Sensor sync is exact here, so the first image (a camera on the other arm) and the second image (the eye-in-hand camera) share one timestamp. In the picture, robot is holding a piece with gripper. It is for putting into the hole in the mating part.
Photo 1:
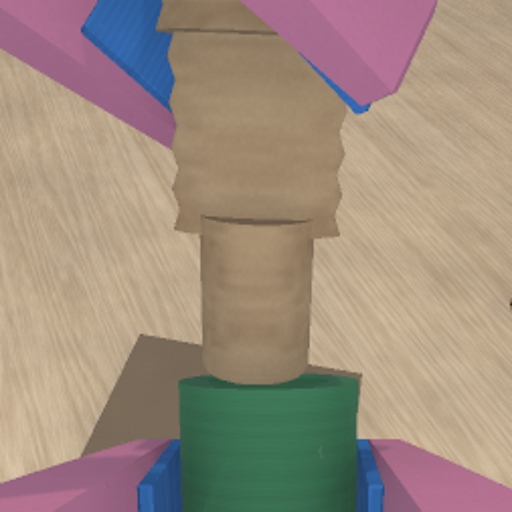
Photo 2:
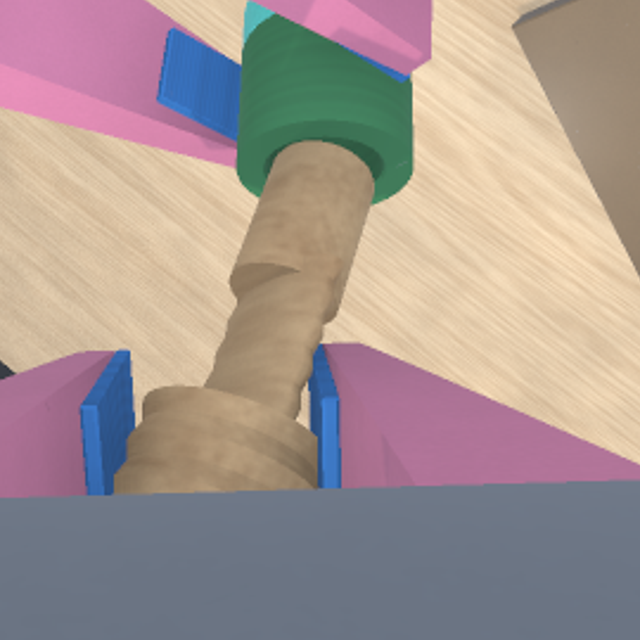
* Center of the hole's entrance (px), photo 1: [268, 380]
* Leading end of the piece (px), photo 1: [255, 365]
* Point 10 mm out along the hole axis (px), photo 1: [268, 327]
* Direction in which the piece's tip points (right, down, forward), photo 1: [-0.04, 0.90, 0.44]
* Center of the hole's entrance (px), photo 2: [324, 170]
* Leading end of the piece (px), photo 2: [324, 176]
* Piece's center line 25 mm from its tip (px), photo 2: [287, 283]
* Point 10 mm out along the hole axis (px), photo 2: [323, 216]
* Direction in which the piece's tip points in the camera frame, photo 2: [0.31, -0.84, 0.45]
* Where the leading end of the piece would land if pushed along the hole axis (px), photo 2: [324, 162]
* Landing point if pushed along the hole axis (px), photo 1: [255, 380]
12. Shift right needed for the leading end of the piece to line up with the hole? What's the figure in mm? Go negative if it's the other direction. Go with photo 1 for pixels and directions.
2
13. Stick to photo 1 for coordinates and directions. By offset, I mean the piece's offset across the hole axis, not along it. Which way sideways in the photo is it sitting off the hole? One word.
left
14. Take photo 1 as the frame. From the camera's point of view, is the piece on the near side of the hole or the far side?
The near side.
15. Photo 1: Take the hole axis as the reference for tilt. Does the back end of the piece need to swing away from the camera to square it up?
Yes
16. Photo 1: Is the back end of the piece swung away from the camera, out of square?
No
